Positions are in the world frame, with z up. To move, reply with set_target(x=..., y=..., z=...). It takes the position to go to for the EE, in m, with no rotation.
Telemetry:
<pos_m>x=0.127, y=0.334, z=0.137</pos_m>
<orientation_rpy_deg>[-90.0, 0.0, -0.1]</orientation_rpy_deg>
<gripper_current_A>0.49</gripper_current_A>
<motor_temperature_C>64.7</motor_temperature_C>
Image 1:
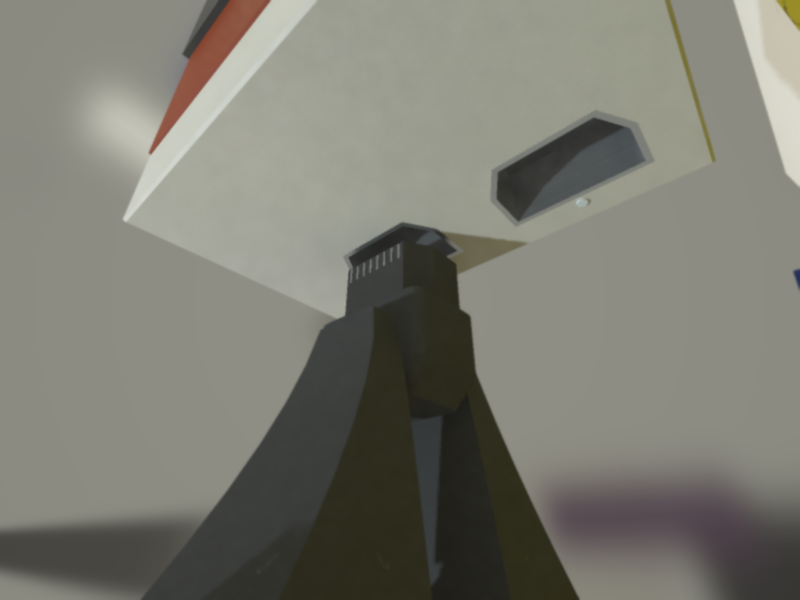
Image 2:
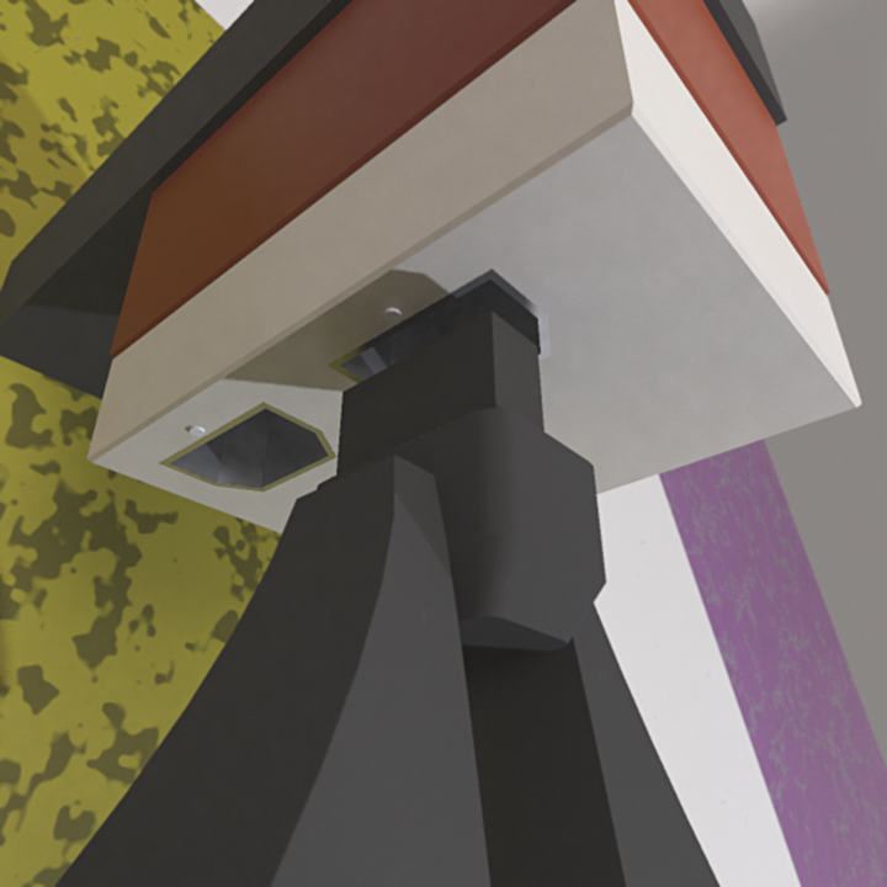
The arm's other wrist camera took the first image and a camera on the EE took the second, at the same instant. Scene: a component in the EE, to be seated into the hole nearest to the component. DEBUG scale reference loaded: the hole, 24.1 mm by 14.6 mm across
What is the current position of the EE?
x=0.127, y=0.334, z=0.137
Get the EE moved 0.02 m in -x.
set_target(x=0.107, y=0.334, z=0.137)
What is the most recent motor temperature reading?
64.7 C
